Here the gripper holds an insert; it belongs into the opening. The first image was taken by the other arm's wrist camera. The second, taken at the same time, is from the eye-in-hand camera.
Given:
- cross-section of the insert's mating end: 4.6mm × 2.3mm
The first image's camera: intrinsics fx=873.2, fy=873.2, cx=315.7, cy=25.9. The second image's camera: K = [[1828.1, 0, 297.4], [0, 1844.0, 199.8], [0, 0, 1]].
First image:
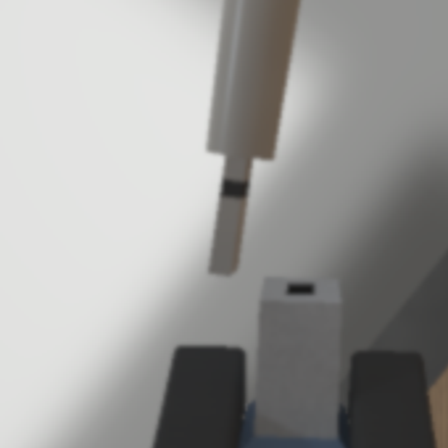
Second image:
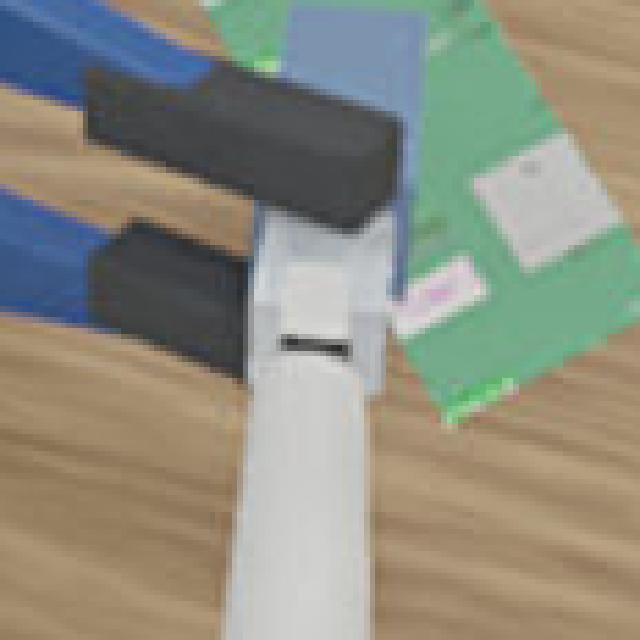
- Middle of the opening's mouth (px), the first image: [300, 289]
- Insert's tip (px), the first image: [223, 271]
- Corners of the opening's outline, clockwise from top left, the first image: [287, 282], [314, 283], [315, 295], [286, 294]
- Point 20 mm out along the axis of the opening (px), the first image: [307, 98]
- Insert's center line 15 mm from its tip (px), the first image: [243, 129]
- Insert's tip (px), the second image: [315, 274]
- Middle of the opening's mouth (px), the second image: [316, 349]
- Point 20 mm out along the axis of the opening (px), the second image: [292, 531]
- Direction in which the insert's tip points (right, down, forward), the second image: [0.04, -0.63, 0.77]
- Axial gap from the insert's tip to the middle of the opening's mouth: 2 mm
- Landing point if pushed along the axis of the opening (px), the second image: [317, 262]
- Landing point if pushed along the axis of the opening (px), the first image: [222, 287]
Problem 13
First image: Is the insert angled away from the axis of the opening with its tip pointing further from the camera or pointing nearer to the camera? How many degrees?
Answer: Nearer, 3°
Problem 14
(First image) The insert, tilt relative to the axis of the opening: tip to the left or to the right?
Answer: Left
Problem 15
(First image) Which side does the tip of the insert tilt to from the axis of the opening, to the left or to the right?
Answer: Left
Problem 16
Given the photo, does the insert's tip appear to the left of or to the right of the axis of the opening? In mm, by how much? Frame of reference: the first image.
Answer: Left, 8 mm
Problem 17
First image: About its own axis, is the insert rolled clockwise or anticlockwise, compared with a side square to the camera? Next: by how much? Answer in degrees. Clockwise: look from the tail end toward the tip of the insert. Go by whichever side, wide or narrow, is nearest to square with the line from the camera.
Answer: Can't tell exactly from this view: somewhere between 29° clockwise and 0°. I'd look again from closer, or from another side.
